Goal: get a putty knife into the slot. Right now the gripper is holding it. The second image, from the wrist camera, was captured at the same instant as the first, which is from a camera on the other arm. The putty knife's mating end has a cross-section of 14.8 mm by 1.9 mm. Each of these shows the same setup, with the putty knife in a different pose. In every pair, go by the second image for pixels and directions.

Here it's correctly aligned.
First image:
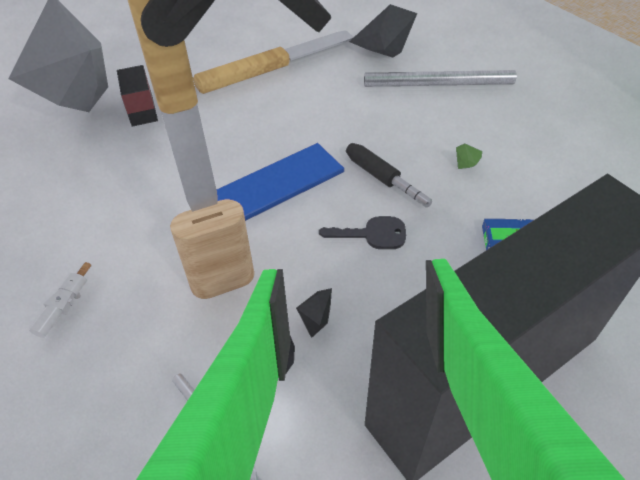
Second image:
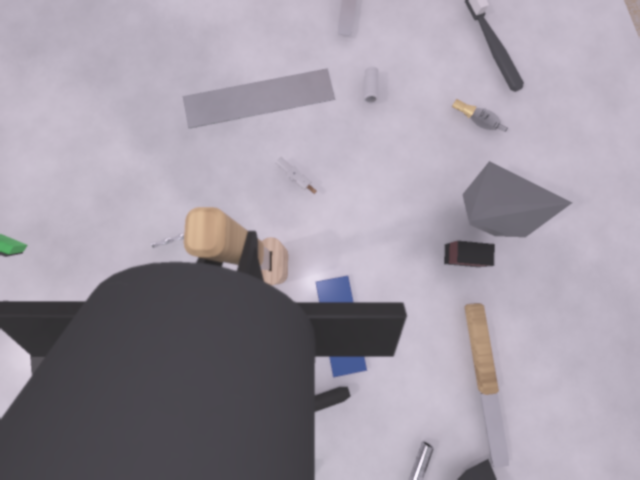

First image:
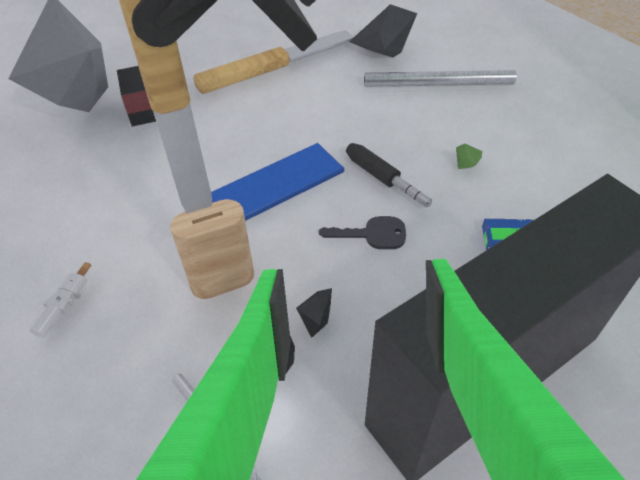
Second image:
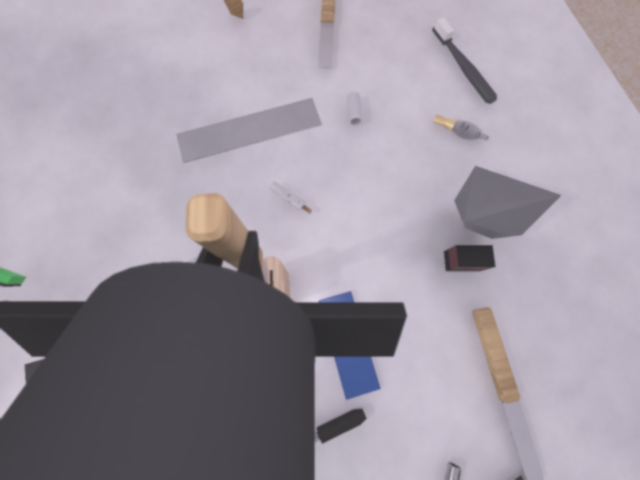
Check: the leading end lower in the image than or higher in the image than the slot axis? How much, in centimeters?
higher, 0.28 cm
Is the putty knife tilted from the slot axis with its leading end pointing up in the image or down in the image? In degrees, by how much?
0.0 deg
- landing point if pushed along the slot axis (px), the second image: (269, 276)

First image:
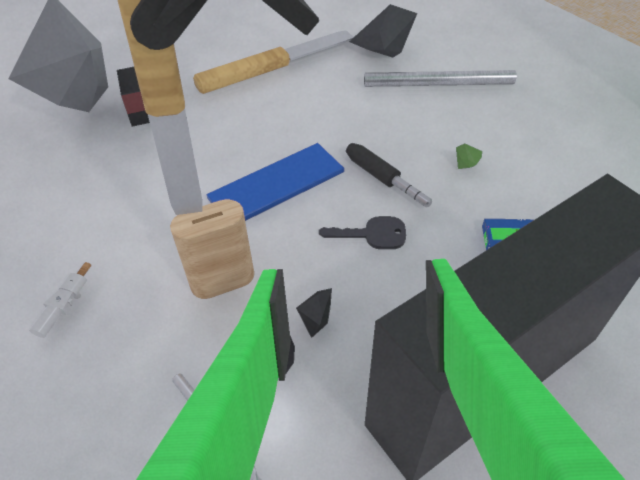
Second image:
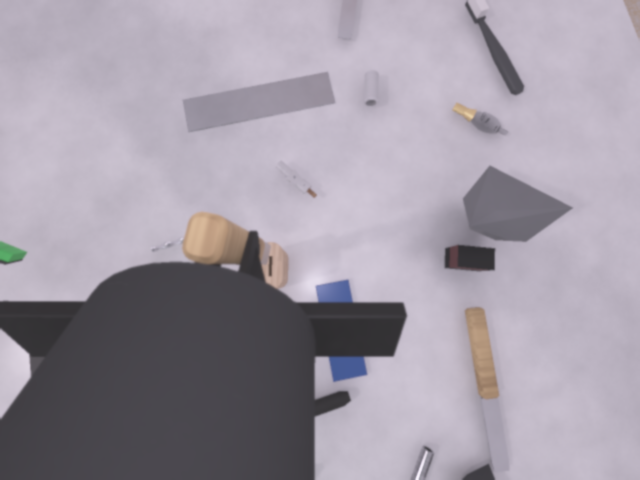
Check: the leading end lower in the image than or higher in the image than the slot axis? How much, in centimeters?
higher, 0.79 cm
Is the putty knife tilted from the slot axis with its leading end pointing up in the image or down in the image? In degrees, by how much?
up, 2.6 deg
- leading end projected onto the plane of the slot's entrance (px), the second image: (270, 255)

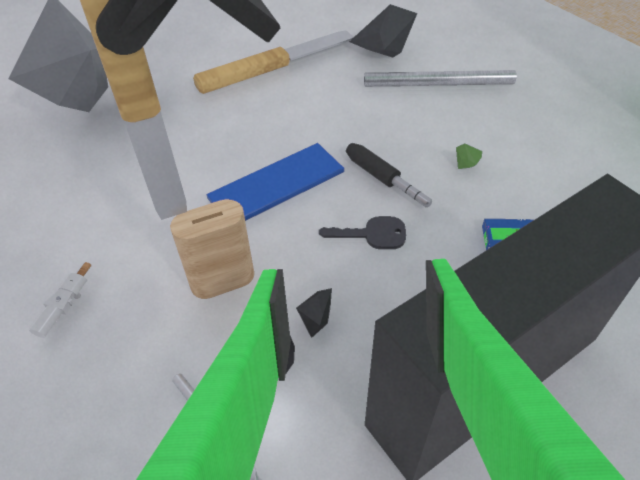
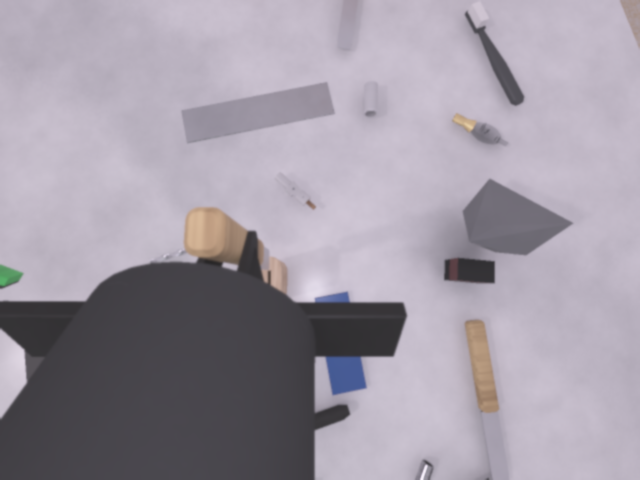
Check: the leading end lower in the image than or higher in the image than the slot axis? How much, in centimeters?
higher, 1.49 cm
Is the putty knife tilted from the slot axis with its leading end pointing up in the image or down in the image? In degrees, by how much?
0.0 deg
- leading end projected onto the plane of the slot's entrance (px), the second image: (270, 261)

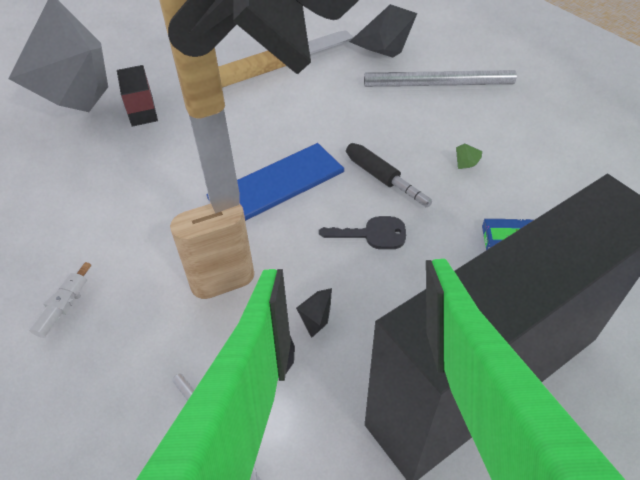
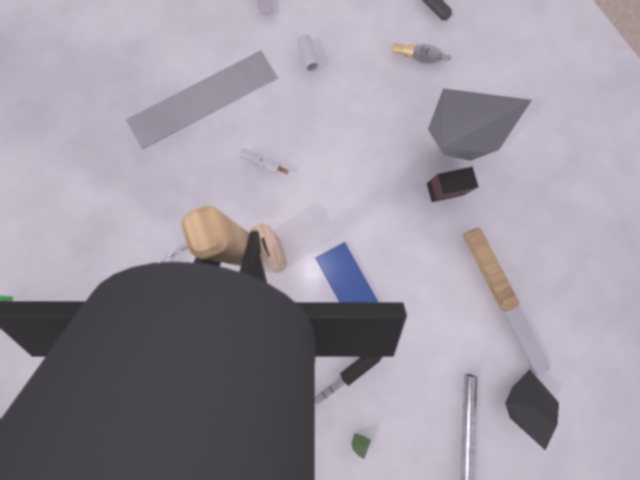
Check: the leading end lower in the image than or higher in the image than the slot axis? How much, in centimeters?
lower, 1.01 cm
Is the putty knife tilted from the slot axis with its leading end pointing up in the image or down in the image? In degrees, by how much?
0.0 deg
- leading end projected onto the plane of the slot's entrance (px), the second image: (269, 260)
